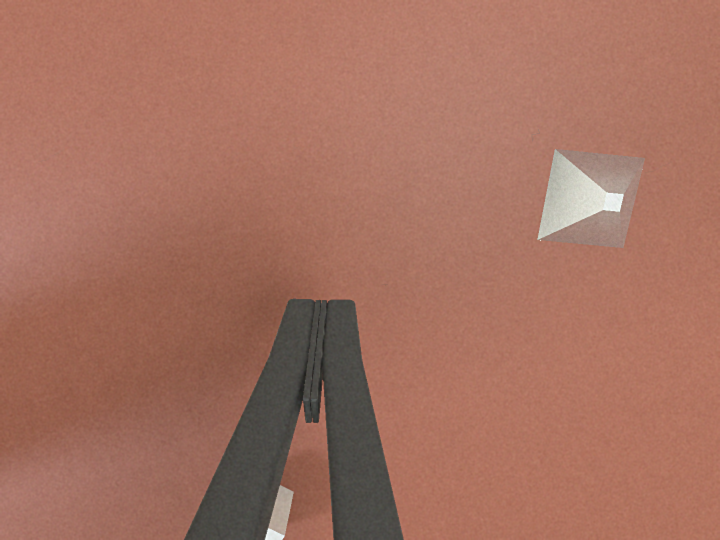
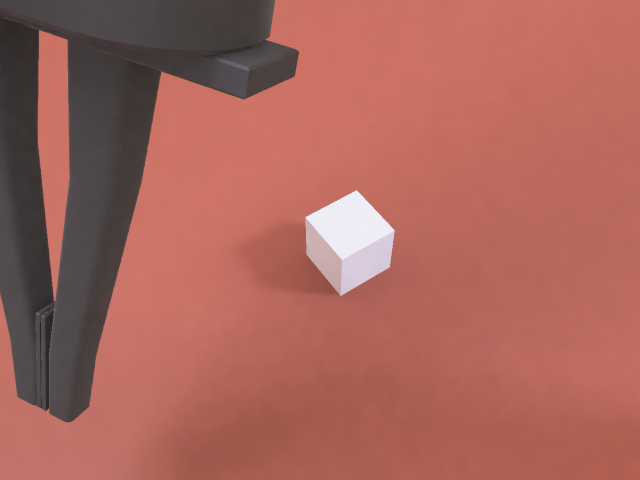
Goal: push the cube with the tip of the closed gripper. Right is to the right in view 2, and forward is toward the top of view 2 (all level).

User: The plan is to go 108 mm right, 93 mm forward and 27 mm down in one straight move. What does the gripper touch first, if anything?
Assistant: Nothing
